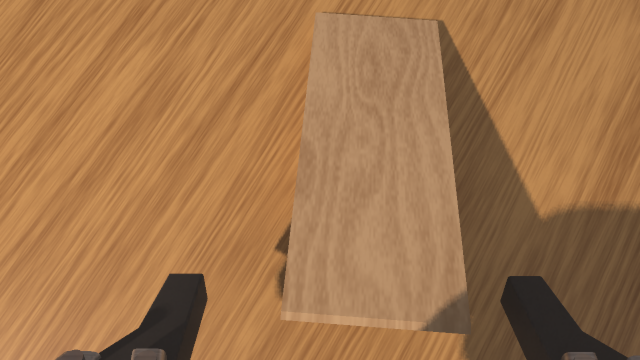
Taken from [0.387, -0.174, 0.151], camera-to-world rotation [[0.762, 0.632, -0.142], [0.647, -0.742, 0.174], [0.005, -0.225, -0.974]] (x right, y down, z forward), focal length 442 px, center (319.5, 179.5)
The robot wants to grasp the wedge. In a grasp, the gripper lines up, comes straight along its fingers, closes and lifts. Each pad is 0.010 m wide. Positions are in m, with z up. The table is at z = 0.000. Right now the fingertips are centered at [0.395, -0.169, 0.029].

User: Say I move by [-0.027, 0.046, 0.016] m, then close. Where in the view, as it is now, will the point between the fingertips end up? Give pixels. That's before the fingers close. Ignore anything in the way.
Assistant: [389, 81]

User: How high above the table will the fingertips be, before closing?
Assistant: 0.045 m

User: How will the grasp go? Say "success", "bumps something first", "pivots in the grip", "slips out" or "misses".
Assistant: misses

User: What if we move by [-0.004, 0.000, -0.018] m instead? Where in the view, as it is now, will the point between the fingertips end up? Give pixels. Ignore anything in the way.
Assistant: [338, 277]
